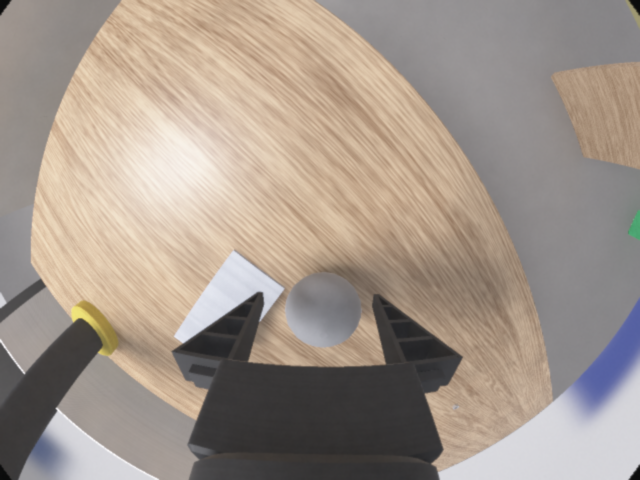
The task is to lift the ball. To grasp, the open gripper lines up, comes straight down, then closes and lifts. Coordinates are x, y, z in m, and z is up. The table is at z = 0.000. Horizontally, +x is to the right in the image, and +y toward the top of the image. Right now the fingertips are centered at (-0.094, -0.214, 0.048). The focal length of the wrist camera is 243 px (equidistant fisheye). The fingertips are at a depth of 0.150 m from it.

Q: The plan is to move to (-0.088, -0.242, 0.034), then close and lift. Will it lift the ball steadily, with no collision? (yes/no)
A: yes

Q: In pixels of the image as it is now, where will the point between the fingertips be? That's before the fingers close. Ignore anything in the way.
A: (325, 319)

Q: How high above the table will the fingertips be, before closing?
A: 0.034 m
